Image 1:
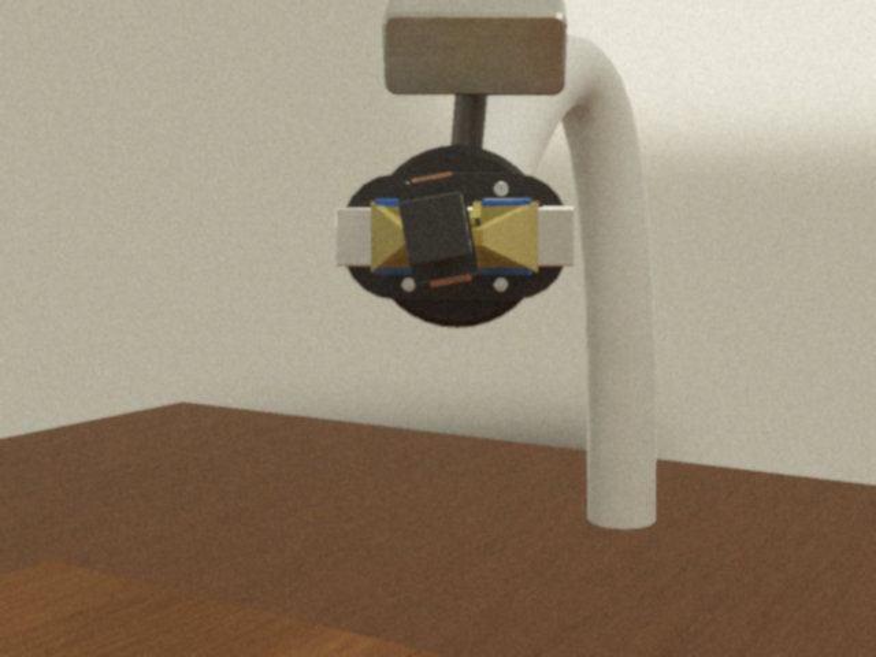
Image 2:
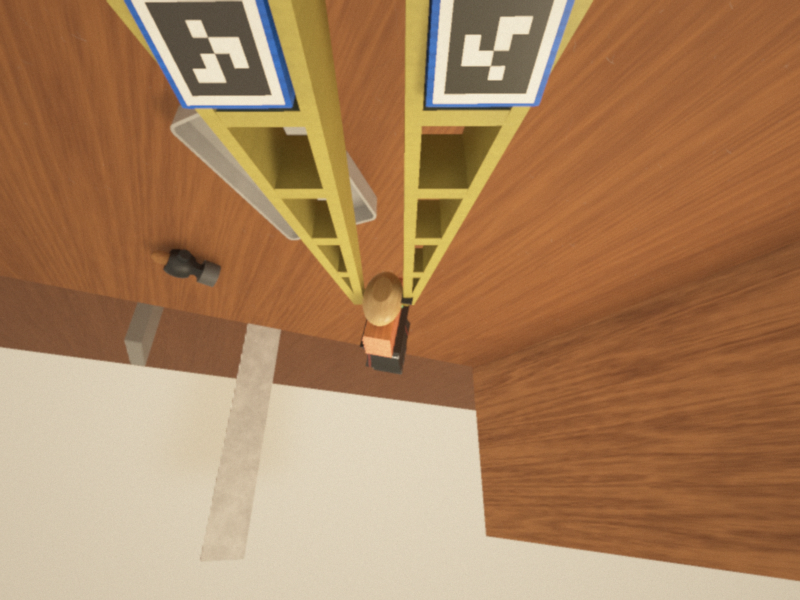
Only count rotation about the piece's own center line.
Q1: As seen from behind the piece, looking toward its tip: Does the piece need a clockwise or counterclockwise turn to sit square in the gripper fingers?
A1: counterclockwise
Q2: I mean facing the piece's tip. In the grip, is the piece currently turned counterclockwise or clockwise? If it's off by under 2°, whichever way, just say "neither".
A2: counterclockwise
